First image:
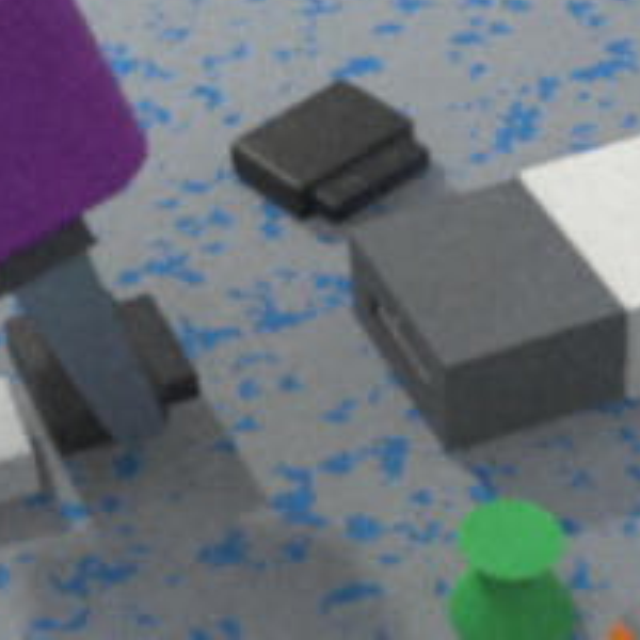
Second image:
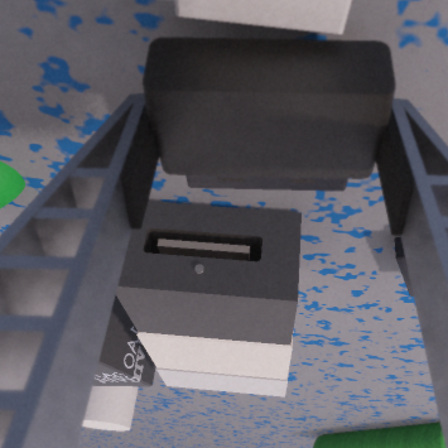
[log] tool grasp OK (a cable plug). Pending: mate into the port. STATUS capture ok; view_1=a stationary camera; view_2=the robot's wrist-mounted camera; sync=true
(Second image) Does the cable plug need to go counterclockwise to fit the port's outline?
No

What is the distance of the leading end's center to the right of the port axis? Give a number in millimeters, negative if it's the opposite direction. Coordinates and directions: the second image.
+13.6

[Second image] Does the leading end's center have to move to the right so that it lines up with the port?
no

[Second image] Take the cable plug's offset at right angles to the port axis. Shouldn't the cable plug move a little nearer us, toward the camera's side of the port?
No

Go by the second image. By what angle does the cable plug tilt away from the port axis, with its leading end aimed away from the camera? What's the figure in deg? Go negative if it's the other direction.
0

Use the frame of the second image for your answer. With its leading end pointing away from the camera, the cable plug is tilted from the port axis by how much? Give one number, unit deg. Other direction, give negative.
0

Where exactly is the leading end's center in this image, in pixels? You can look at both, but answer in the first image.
(175, 343)

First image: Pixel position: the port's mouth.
(399, 346)

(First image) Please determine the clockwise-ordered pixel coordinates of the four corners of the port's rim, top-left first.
(368, 288), (431, 381), (432, 406), (369, 313)

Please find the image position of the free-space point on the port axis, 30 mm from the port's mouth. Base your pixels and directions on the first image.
(247, 393)

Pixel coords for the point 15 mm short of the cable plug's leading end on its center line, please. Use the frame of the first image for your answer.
(98, 366)

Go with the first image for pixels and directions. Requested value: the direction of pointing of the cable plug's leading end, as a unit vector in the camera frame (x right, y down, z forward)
[0.95, -0.25, 0.18]

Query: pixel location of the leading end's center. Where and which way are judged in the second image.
(266, 175)

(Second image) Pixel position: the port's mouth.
(203, 244)

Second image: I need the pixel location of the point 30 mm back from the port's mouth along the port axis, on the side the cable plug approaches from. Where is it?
(190, 178)

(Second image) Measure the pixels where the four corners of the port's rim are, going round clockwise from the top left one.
(147, 227), (262, 236), (260, 261), (142, 252)

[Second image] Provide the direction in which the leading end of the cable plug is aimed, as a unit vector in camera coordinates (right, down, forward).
[0.00, 0.59, 0.80]

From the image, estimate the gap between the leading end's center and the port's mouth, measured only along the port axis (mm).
38.2

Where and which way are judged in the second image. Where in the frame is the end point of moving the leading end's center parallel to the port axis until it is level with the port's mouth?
(265, 262)

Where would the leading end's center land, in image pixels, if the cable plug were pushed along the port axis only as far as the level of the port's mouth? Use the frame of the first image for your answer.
(366, 285)
